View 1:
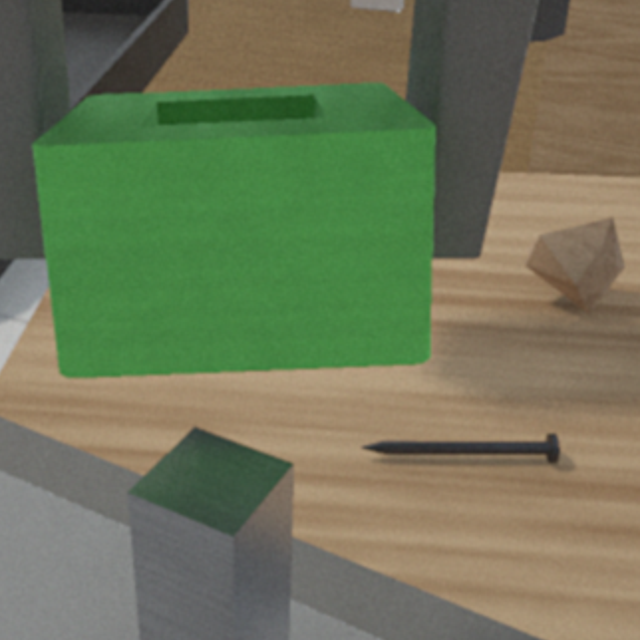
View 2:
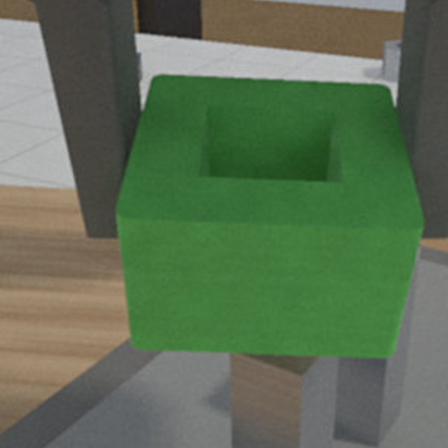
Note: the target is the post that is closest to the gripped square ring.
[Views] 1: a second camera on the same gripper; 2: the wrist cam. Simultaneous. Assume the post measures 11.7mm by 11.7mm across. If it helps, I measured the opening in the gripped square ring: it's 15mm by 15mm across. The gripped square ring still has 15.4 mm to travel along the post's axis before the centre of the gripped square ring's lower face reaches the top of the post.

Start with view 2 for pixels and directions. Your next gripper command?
Swing the gripped square ring's tail end 2° to the left and 12° away from the viewer, pivoting on its bottom. Roll it 31° clockwise, as seen from its tail end. Move the gripped square ring 3.1 mm to the right and 5.7 mm away from the viewer. Then slide it straight on.

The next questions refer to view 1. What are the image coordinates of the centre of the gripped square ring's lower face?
(244, 310)

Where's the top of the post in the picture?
(212, 477)

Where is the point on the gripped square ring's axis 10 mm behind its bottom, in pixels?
(239, 206)

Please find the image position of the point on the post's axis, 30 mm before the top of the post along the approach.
(205, 193)

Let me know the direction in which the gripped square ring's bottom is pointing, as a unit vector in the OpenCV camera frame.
[0.05, 0.95, 0.32]

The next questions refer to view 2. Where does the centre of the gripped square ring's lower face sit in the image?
(264, 268)

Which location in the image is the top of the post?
(285, 342)

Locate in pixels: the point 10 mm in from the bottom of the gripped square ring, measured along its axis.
(267, 204)

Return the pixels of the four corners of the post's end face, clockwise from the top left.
(229, 350), (271, 311), (340, 334), (302, 376)

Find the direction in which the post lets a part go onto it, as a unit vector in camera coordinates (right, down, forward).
[-0.01, 0.87, 0.49]

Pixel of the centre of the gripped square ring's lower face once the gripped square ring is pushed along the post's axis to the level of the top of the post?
(263, 365)

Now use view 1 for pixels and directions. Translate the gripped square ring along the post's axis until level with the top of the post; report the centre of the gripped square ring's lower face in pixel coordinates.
(244, 440)

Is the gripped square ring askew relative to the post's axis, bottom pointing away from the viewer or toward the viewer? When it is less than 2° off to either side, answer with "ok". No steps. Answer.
toward

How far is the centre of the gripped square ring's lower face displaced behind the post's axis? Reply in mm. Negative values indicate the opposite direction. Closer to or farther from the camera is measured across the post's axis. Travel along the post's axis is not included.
+5.6
